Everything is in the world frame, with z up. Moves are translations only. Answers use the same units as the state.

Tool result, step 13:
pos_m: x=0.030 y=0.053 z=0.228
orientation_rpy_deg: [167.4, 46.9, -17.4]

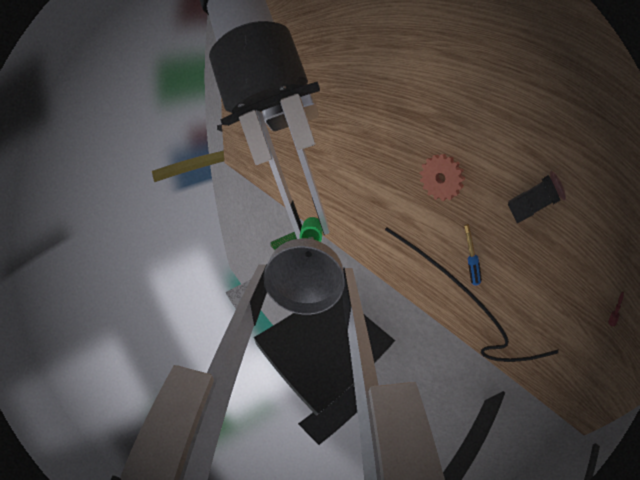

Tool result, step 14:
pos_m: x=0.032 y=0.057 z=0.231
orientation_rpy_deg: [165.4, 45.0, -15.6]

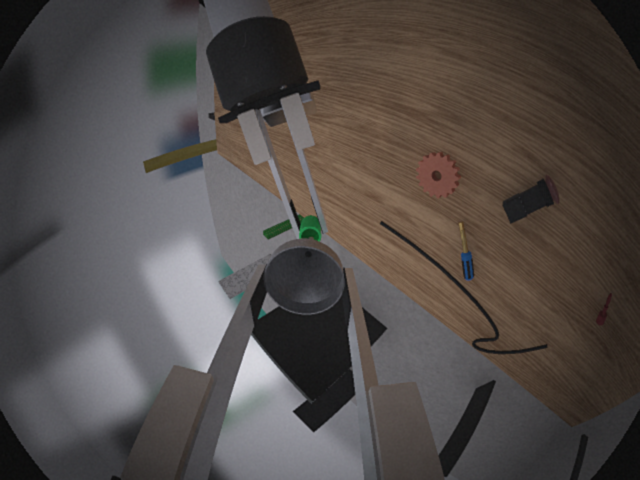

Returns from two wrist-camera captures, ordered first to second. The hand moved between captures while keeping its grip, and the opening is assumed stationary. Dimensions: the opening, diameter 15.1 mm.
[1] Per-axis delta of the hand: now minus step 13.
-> x=0.002 y=0.004 z=0.003
